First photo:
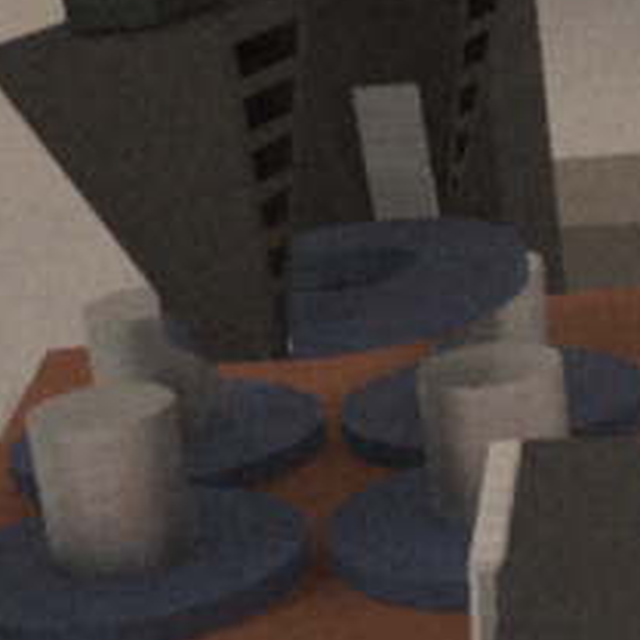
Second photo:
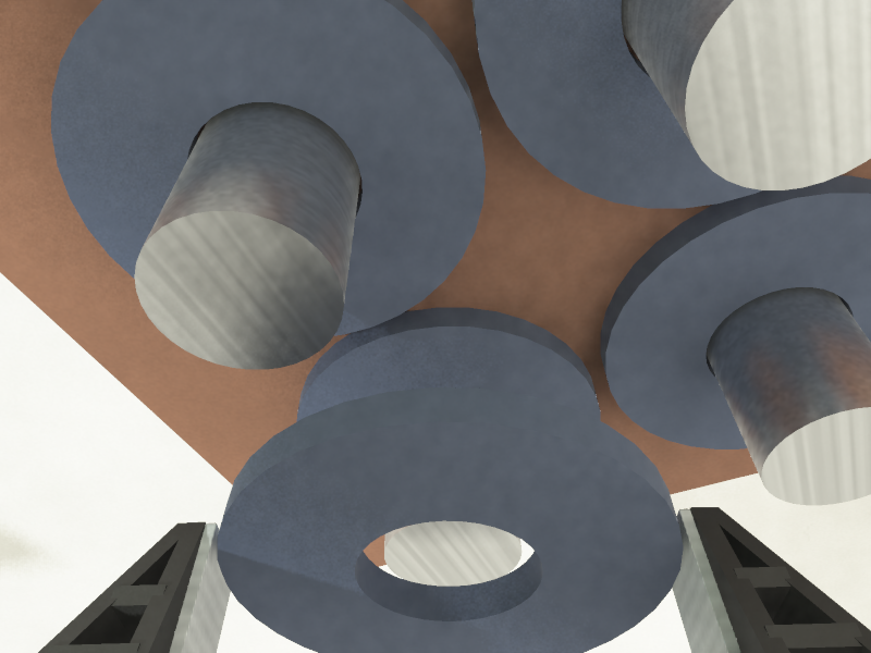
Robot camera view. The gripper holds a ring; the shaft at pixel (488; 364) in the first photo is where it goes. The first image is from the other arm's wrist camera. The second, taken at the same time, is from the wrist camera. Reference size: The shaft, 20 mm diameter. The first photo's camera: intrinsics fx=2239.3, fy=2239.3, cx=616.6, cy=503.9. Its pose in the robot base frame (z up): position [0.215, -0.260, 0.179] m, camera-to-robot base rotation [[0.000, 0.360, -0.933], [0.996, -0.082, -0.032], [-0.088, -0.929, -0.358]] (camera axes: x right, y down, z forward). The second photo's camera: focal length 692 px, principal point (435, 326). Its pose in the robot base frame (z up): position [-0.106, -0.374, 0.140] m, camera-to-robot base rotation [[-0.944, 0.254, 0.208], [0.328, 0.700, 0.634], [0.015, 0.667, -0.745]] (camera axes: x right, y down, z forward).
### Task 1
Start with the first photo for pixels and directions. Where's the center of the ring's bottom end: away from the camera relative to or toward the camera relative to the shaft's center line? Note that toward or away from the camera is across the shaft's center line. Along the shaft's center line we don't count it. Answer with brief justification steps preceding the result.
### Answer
The first photo: leading end at (348, 301), shaft at (488, 364)
The second photo: leading end at (448, 539), shaft at (453, 555)
Let g be the gap along the axis, d the offset away from the first photo's camera, and s the offset to the right in the first photo
s ≈ -18.1 mm
In the first photo it looks 10.8 mm out along the axis: 0.96 g + 0.29 d + 0.01 s = 10.8
In the second photo it looks -0.5 mm across the axis (right is positive): 0.91 d + 0.4 s = -0.5
Solving: g = 9.2 mm, d = 7.4 mm
Answer: Away
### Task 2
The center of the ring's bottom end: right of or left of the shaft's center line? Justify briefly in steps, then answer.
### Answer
Leading end at (348, 301), shaft at (488, 364)
Gap along the axis ≈ 9.1 mm
Pushed straight on, it lands at (357, 363)
Its miss has a component of 130.7 px left
Scale that way ≈ 7.23 px/mm
Offset = 130.7 / 7.23 = 18.1 mm
Answer: Left
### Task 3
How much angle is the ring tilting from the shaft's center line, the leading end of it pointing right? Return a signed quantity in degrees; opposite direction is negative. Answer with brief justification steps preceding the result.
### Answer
Leading end at (348, 301)
10 mm back along its center line: (336, 231)
If it were straight, that would be at (338, 230)
The difference has a component of 2.7 px left
At about 7.34 px/mm, that's 2.7 / 7.34 = 0.4 mm
Its back end leans asin(0.4 / 10) = 2° that way, so its leading end points right
Answer: 2
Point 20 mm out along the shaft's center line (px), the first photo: (472, 222)
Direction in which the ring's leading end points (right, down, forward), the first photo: [0.12, 0.92, 0.37]
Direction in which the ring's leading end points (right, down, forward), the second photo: [0.01, -0.65, 0.76]
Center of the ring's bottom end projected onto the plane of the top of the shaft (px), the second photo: (446, 474)
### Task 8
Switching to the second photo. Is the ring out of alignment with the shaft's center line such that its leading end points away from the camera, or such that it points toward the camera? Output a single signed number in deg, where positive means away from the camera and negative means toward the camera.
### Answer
2
